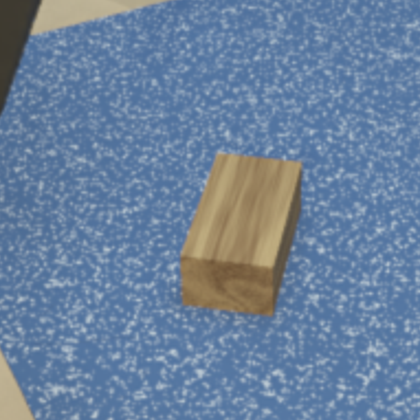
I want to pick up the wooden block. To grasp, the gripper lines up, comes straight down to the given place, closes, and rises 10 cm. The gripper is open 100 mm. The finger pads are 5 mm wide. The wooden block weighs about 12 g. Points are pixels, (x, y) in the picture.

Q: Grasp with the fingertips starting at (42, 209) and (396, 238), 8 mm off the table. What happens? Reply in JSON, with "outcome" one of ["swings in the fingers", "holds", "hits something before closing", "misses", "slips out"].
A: {"outcome": "holds"}
